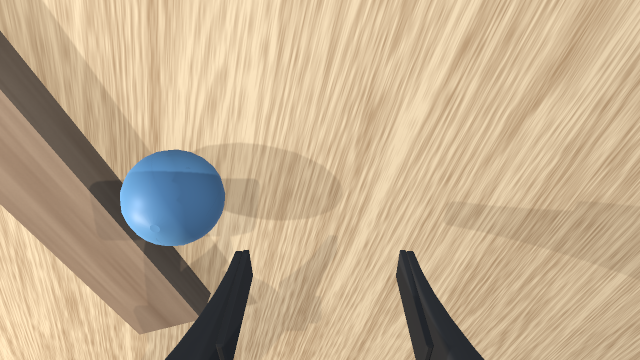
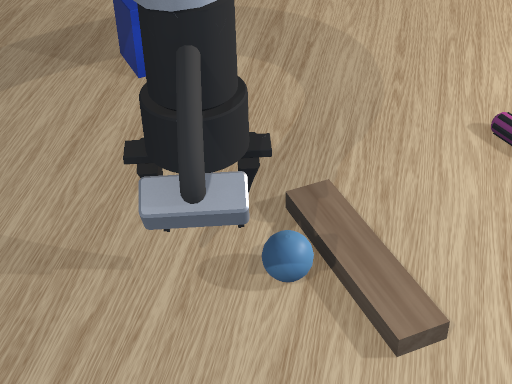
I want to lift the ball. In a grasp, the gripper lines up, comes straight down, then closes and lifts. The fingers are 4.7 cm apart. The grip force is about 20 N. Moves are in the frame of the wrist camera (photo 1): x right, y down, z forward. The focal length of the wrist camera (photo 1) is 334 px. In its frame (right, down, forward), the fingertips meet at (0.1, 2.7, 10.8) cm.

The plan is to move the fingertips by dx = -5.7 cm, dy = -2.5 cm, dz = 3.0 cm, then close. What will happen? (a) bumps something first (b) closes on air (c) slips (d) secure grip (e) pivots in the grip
d

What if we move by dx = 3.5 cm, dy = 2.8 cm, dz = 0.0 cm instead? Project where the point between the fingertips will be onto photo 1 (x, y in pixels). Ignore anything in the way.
(432, 348)

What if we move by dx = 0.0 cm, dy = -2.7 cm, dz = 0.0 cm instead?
(324, 179)

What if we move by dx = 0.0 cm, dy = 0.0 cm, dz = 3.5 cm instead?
(323, 242)
